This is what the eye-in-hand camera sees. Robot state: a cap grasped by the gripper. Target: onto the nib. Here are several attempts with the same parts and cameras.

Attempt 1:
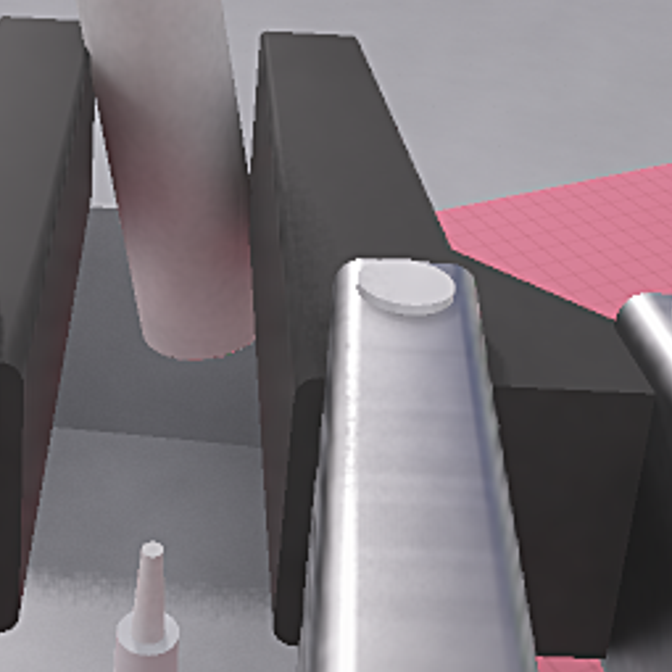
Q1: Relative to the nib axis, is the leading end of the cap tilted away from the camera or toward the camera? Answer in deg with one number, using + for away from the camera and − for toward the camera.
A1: +1
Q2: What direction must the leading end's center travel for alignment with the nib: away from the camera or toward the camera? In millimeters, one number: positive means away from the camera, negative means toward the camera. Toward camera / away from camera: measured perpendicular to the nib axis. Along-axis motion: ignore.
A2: 0
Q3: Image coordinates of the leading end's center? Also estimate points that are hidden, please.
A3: (206, 323)
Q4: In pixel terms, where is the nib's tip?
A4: (152, 549)
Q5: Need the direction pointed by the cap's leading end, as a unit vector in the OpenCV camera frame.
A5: [0.14, 0.89, 0.42]

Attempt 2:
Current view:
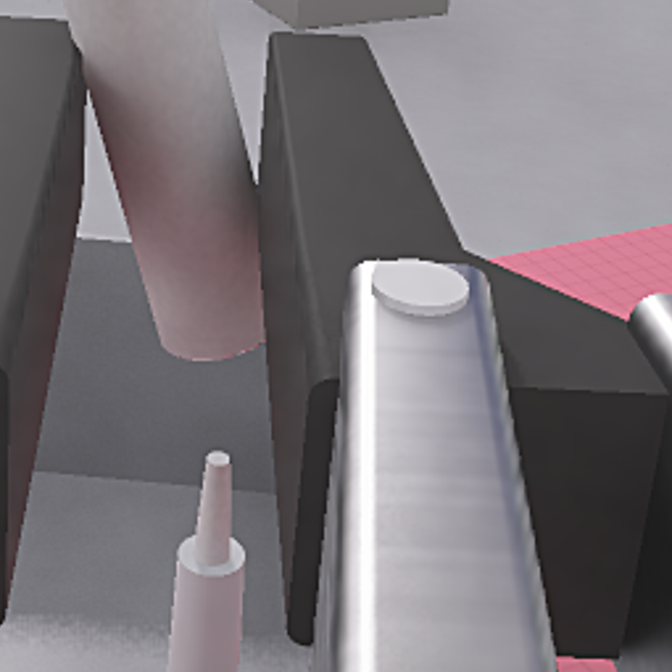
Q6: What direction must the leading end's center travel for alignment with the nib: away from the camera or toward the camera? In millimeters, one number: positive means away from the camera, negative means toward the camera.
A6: -1
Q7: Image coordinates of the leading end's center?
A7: (224, 326)
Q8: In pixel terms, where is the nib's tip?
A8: (218, 458)
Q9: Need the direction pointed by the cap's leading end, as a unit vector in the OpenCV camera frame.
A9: [0.23, 0.91, 0.34]
